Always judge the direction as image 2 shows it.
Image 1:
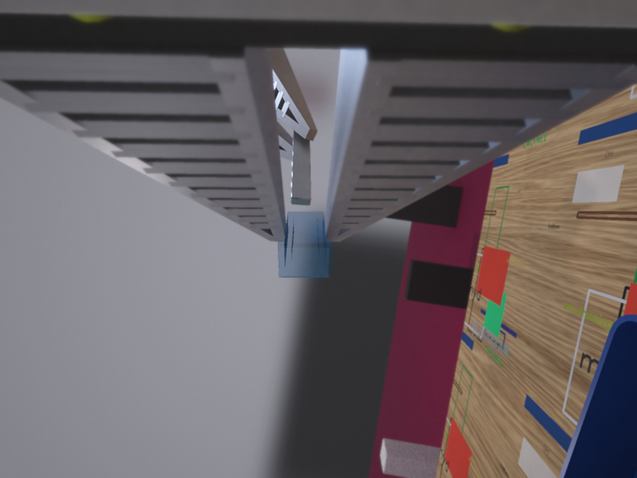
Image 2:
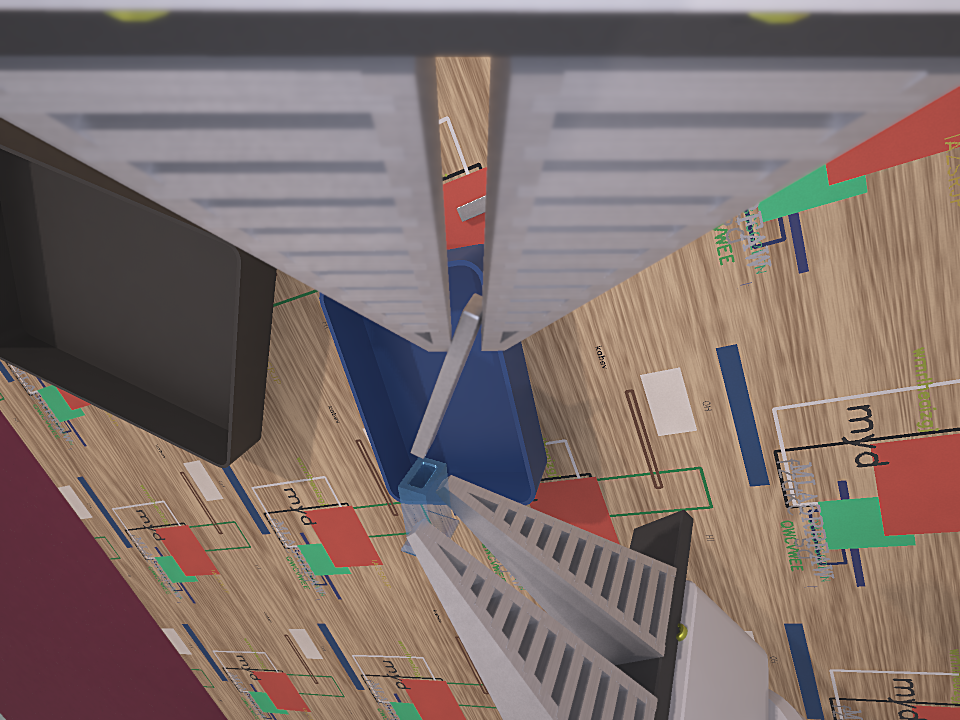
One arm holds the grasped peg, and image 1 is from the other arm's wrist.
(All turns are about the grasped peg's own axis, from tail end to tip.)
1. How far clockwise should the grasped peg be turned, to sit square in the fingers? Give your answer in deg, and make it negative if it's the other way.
-20
